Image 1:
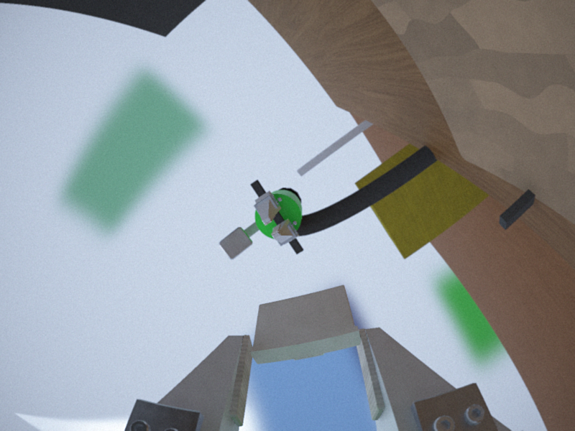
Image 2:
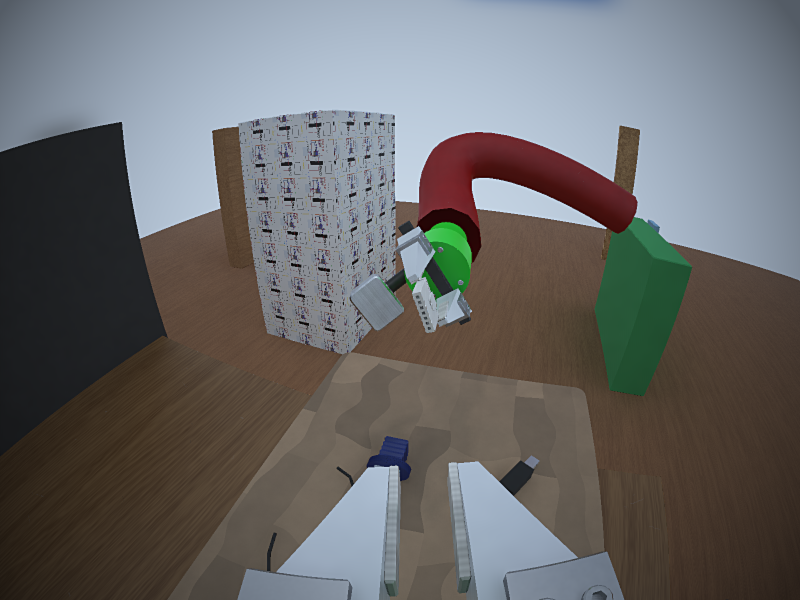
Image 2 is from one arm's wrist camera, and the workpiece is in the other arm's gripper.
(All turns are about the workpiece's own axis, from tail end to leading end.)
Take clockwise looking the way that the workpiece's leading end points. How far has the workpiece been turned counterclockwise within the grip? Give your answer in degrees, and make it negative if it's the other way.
13
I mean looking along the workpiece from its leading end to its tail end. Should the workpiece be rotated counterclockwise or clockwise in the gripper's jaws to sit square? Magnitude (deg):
Counterclockwise, 13°
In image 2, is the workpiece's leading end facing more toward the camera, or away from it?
Toward
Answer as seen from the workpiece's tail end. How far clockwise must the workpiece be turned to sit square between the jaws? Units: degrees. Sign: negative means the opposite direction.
13
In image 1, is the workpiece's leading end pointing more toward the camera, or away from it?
Away
